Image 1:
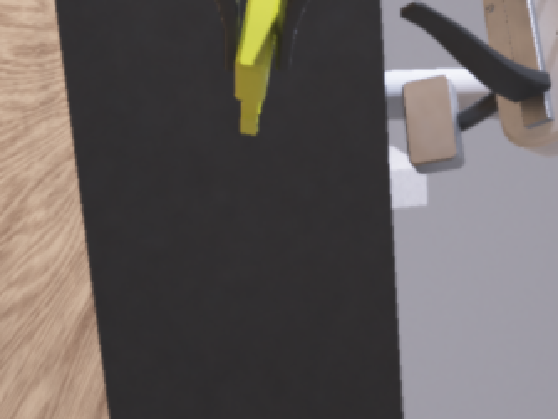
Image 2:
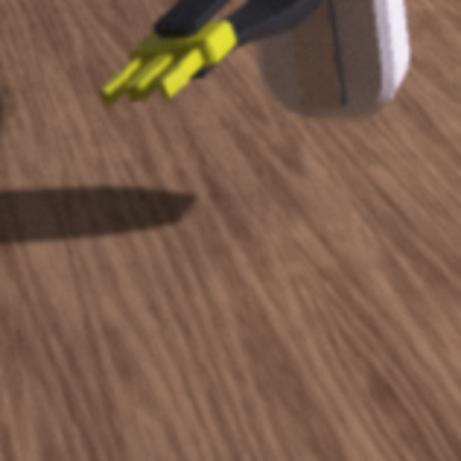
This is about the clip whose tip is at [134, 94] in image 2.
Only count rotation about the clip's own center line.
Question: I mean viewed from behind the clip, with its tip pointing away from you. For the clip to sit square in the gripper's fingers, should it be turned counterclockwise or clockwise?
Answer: counterclockwise
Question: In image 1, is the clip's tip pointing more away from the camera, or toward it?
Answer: away
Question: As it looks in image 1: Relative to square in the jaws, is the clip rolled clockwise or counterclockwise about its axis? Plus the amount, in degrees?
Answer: clockwise, 9 degrees
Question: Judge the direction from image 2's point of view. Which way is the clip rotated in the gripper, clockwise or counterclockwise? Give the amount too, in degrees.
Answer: counterclockwise, 9 degrees
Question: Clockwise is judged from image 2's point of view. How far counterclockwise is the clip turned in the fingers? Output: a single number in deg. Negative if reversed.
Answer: 9
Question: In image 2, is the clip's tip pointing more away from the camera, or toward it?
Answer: toward
